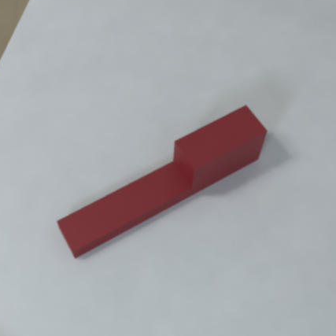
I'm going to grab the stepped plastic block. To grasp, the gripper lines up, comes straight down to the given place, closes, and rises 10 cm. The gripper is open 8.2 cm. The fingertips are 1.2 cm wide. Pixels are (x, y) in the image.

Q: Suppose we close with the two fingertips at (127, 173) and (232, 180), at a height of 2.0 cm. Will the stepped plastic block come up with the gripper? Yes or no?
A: No
